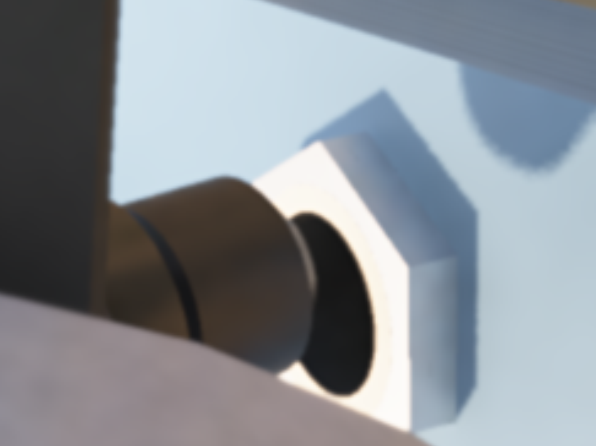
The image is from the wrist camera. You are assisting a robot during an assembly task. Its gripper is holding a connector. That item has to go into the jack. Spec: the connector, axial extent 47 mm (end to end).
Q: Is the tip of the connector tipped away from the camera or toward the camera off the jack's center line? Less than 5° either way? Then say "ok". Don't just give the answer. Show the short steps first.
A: Tip at [267, 269]
10 mm back along its center line: [156, 305]
If it were straight, that would be at [145, 299]
The difference has a component of 8.2 px toward the camera
At about 5.63 px/mm, that's 8.2 / 5.63 = 1.5 mm
Its rear end leans asin(1.5 / 10) = 9° that way, so its tip points away from the camera
=> Away

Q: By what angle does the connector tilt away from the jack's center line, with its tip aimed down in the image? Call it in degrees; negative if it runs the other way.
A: -4

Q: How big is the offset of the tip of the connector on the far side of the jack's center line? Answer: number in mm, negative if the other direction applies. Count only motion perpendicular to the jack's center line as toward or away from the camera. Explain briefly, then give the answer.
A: Tip at [267, 269], jack at [322, 304]
Gap along the axis ≈ 9.7 mm
Pushed straight in, it lands at [380, 241]
Its miss has a component of 71.0 px toward the camera
Scale that way ≈ 6.51 px/mm
Offset = 71.0 / 6.51 = 10.9 mm
=> -10.9

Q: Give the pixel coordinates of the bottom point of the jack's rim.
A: [346, 398]

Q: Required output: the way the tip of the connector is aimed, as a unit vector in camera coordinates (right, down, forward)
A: [0.84, -0.28, 0.46]

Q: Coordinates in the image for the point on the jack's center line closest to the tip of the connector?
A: [217, 331]
